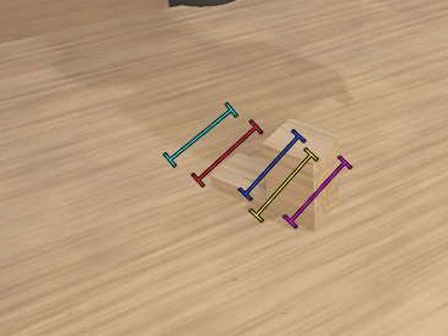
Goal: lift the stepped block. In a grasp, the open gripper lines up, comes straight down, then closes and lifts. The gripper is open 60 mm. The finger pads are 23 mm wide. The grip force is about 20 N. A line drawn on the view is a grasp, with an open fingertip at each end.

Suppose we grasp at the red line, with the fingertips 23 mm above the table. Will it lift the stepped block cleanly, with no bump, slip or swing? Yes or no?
No
